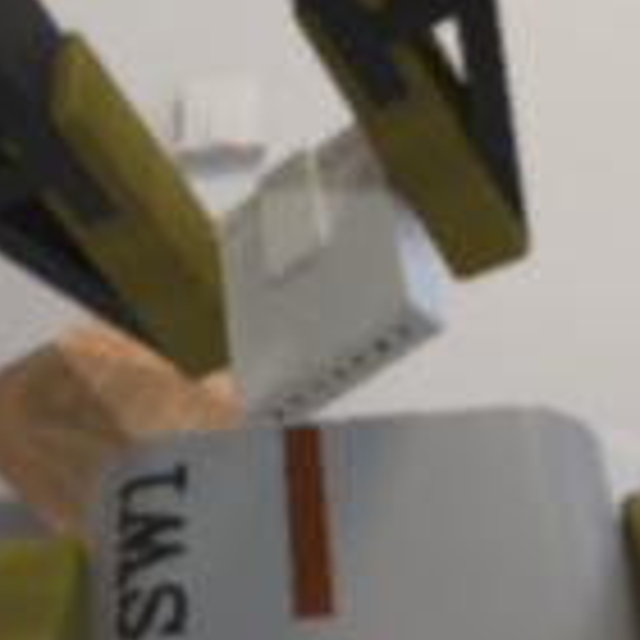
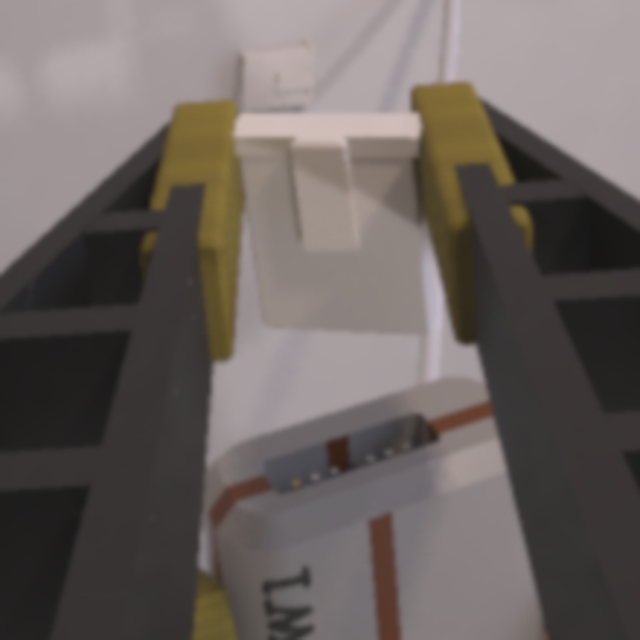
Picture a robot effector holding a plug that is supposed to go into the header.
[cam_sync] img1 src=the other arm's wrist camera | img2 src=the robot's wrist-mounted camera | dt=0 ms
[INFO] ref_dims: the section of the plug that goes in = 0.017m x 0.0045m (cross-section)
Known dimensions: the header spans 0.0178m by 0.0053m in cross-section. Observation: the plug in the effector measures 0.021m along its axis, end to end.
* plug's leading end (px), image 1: [339, 374]
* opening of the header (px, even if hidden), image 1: [312, 467]
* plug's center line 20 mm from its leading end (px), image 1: [311, 193]
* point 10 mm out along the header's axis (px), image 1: [304, 360]
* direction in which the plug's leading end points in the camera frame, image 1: [0.05, 0.66, -0.75]
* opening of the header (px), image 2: [351, 451]
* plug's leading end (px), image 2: [349, 320]
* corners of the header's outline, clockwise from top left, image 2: [258, 463], [419, 410], [444, 440], [277, 496]
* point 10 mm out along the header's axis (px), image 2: [344, 361]
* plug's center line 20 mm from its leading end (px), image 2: [327, 137]
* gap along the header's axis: 12 mm
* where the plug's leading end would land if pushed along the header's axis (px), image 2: [358, 423]
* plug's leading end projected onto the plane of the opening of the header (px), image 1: [351, 499]
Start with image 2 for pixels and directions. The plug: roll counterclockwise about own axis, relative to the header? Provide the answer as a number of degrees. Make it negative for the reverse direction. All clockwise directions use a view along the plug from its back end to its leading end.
-37
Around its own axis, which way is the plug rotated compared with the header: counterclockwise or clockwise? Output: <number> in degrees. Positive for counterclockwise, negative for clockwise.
-37
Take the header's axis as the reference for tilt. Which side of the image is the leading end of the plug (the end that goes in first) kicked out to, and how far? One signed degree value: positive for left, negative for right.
-2°
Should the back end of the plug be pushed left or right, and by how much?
Right, 2°
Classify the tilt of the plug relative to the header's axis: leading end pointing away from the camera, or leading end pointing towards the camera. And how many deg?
away, 2 deg
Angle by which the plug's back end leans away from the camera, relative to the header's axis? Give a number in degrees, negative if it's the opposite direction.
-2
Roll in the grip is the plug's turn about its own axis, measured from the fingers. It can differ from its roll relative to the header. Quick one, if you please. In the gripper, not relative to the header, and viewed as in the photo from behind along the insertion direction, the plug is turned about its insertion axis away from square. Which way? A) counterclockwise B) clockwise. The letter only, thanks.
B
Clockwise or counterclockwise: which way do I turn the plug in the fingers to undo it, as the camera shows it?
counterclockwise
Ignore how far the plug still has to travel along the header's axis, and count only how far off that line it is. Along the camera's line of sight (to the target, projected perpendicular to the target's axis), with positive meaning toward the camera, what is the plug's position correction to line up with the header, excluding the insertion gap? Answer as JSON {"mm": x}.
{"mm": 4}
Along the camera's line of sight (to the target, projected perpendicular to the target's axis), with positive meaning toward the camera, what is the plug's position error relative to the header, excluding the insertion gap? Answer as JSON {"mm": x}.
{"mm": -4}
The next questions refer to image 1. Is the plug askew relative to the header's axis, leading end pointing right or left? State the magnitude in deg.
right, 3 deg
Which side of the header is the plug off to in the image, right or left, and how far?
Right, 2 mm
